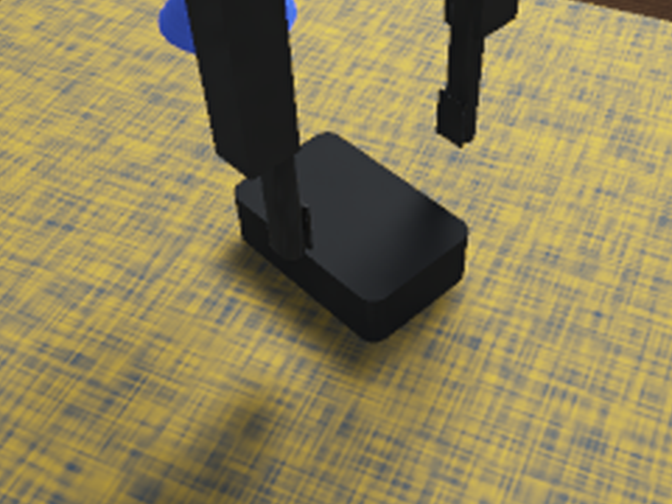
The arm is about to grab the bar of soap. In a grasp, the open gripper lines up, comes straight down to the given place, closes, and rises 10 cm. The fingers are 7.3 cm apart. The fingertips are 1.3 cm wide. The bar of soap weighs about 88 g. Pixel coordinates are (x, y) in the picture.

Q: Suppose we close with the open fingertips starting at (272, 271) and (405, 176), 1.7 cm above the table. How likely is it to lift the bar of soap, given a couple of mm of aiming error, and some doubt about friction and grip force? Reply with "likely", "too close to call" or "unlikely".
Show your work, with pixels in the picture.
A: Way in: clear.
The fingers overlap it by 0.8 cm from their tips.
Width at the pads: 5.3 cm
Once gripped, the pads press on it head-on.
Weight: about 88 g
Center of mass: (349, 231), 0.3 cm horizontally from the middle of where it's gripped
The pads can hold that.
Answer: likely
